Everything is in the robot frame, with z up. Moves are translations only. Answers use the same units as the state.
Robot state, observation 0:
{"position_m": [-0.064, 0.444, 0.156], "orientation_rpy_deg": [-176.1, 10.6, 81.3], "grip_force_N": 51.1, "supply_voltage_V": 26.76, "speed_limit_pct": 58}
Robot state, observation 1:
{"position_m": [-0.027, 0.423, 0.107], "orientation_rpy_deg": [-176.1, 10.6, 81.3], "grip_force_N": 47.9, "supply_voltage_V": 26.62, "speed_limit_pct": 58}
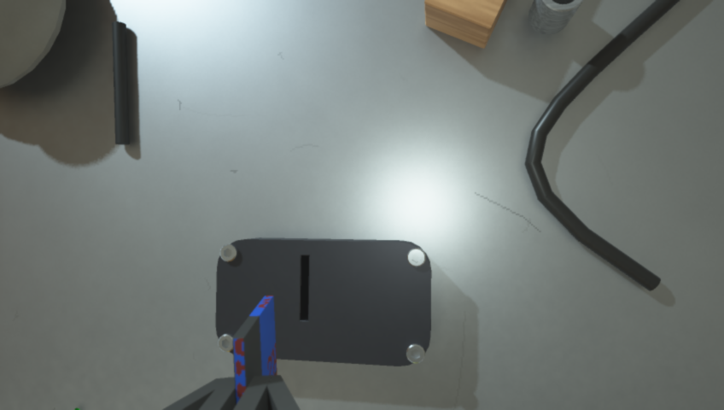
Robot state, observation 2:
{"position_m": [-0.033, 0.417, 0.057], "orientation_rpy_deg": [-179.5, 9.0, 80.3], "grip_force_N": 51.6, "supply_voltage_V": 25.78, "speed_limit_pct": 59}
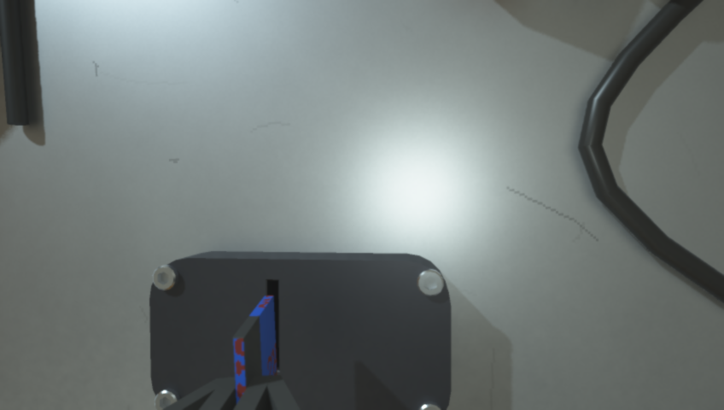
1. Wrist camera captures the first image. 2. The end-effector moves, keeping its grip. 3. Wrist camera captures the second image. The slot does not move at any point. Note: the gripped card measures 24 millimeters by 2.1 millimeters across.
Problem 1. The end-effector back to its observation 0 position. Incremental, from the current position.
[-0.031, 0.027, 0.099]
